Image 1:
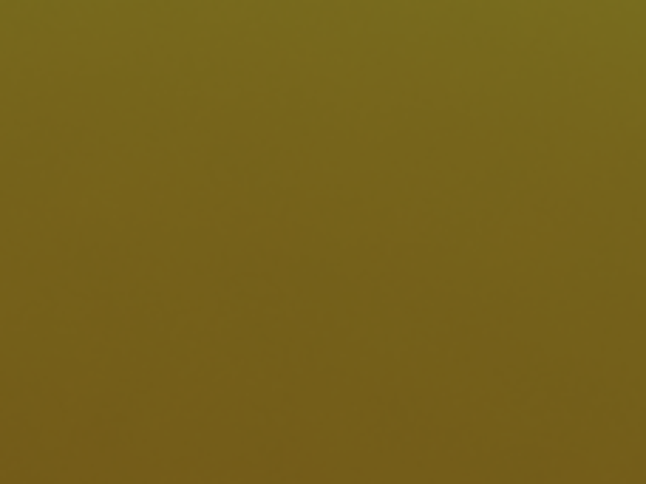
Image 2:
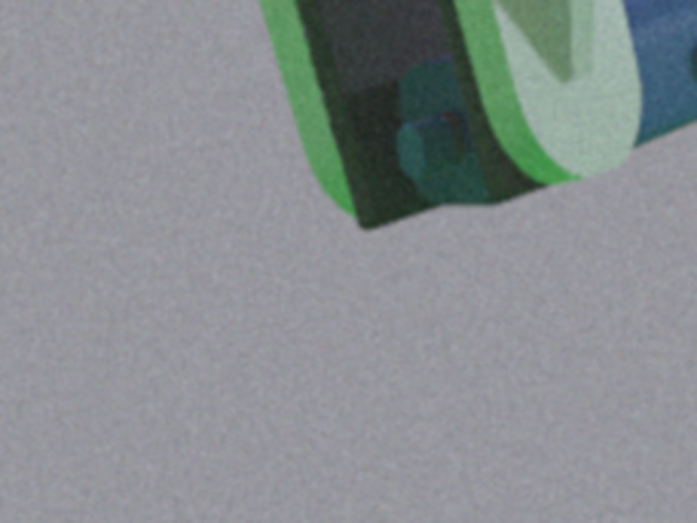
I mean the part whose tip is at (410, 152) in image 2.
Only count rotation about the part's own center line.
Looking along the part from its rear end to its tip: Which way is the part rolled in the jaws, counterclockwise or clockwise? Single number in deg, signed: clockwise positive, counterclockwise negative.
-9
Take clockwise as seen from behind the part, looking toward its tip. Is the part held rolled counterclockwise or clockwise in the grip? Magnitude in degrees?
counterclockwise, 9°
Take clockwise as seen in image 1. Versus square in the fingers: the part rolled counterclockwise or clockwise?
counterclockwise
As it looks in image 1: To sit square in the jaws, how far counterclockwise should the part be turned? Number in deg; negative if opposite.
-9
